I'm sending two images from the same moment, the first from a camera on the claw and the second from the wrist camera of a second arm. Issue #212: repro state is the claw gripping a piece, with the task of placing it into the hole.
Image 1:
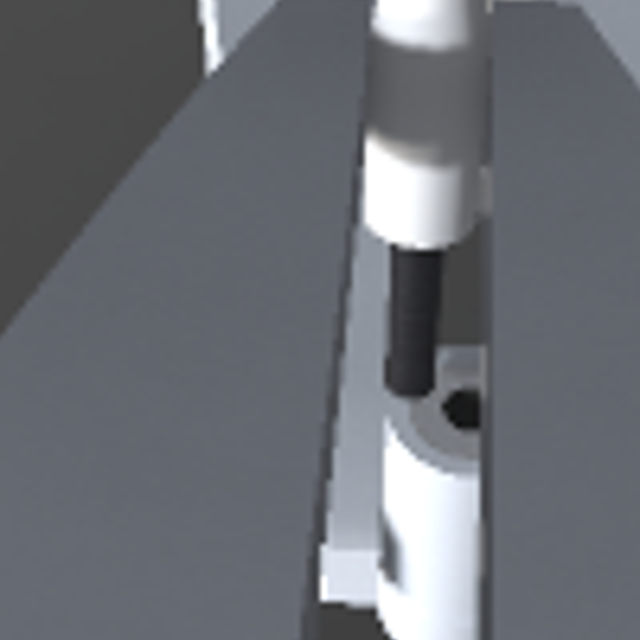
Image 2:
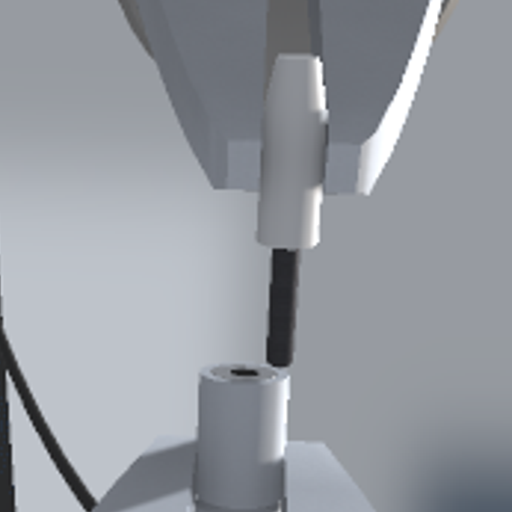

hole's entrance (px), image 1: [471, 410]
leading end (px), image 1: [409, 387]
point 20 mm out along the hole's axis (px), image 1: [487, 238]
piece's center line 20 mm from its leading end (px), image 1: [422, 190]
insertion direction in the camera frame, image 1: [-0.02, 0.66, 0.75]
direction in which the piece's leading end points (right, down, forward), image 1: [-0.03, 0.75, 0.66]
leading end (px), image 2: [279, 364]
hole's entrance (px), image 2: [244, 372]
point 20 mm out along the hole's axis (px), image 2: [251, 233]
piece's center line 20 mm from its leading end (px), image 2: [287, 226]
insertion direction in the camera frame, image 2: [-0.03, 0.93, 0.38]
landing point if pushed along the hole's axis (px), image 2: [278, 375]
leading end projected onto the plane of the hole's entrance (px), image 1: [408, 400]
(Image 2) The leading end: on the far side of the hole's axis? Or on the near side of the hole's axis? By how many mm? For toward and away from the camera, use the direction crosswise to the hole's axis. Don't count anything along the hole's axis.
0.5 mm to the near side
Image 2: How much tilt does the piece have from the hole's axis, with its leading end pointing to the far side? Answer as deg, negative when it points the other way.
7
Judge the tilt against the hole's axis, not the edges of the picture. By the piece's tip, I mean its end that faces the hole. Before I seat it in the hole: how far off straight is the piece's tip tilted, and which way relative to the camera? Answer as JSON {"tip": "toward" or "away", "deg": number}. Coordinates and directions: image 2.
{"tip": "away", "deg": 7}
